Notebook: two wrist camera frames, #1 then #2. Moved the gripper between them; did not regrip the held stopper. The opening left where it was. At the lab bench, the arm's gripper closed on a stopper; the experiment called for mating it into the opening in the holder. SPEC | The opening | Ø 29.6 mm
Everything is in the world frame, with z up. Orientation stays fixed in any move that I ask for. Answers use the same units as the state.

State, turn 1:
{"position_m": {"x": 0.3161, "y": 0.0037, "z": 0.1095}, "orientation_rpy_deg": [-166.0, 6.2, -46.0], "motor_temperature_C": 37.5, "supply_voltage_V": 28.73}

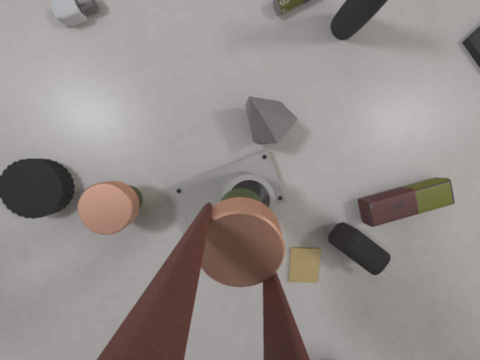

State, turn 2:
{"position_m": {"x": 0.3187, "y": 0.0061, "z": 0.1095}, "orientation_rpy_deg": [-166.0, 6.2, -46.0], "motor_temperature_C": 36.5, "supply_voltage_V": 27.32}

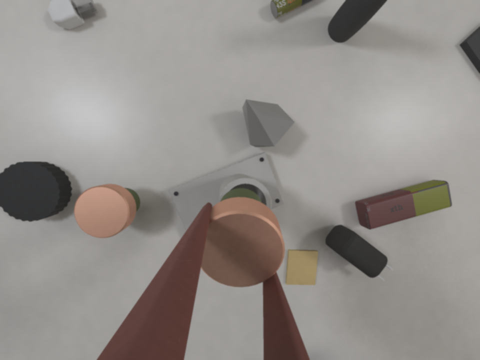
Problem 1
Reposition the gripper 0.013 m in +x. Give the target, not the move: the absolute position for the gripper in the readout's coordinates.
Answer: {"x": 0.3317, "y": 0.0061, "z": 0.1095}
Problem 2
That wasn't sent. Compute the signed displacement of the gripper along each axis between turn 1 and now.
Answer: {"x": 0.0026, "y": 0.0024, "z": 0.0000}
